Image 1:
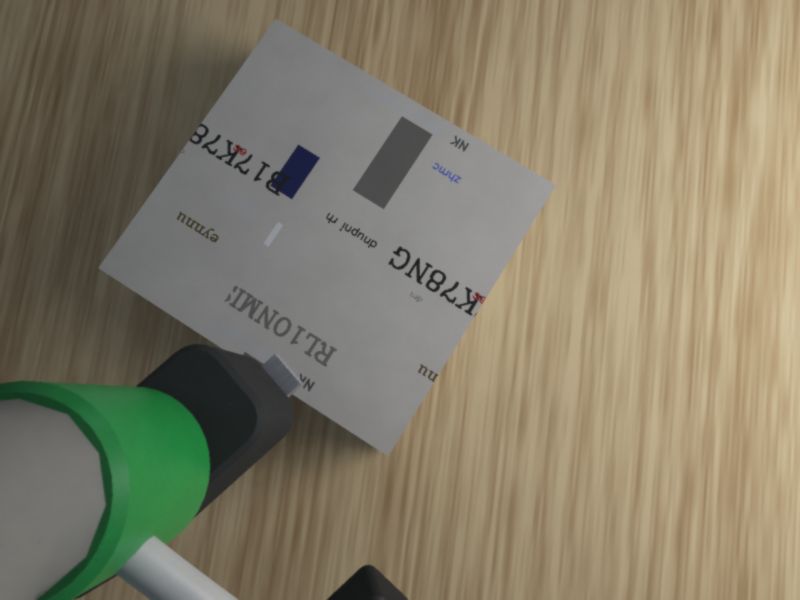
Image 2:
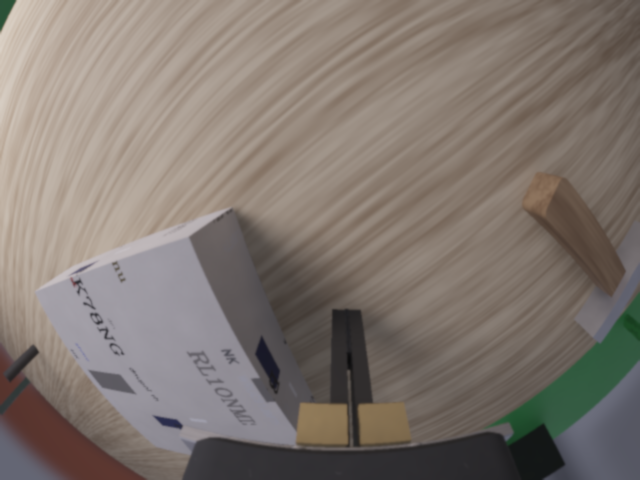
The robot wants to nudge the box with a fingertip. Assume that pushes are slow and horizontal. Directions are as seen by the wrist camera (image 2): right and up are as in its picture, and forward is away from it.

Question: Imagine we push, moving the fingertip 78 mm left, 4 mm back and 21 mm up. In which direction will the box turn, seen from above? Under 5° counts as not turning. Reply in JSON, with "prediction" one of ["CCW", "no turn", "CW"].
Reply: {"prediction": "CCW"}

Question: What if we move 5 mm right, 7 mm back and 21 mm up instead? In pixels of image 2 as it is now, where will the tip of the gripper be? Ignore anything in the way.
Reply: (356, 283)

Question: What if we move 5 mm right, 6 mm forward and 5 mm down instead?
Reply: (353, 322)

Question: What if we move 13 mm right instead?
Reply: (367, 316)

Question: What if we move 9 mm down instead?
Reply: (345, 331)

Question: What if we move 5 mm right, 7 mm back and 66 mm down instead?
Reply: (350, 414)

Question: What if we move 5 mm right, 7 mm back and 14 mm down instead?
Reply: (355, 343)
